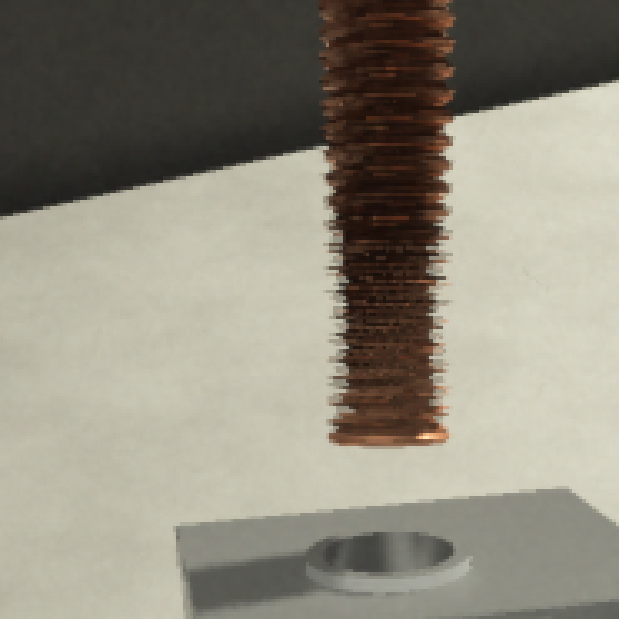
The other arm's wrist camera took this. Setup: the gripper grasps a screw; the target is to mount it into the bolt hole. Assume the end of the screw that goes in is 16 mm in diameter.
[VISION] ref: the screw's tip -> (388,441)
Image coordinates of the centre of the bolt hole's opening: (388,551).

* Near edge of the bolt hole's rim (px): (388,573)
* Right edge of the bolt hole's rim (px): (454,549)
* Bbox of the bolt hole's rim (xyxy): [321, 532, 453, 573]
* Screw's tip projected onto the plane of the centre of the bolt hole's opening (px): (392,539)
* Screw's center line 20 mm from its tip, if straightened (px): (382,274)

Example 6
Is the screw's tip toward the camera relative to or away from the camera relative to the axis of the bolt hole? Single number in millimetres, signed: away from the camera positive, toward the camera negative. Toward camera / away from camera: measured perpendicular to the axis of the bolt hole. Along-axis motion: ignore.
5.3

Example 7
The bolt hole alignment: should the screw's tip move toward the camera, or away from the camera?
Toward

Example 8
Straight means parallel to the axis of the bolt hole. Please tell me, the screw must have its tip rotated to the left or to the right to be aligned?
To the right.

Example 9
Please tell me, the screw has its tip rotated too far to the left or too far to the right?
Too far to the left.

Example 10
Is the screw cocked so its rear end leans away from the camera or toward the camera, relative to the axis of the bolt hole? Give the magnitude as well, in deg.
Away, 8°

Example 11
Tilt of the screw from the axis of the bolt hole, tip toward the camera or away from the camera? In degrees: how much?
Toward, 8°
